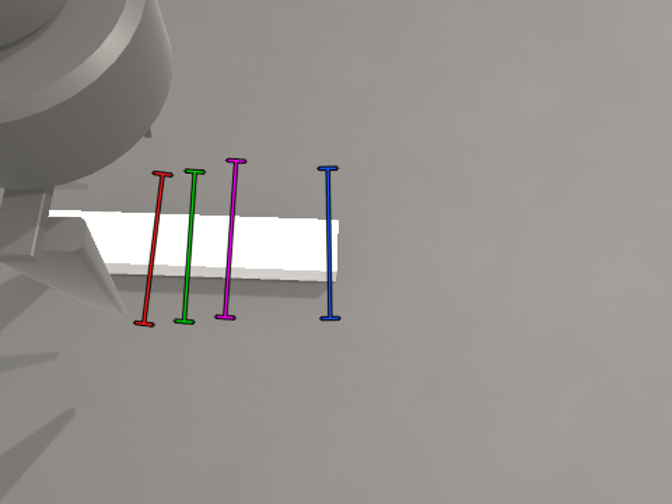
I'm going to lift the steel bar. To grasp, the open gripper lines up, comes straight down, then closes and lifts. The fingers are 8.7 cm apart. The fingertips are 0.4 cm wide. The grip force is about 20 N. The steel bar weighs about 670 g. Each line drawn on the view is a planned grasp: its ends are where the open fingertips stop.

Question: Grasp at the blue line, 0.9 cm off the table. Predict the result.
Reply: It swings in the fingers, since they grip too far from its center of mass.
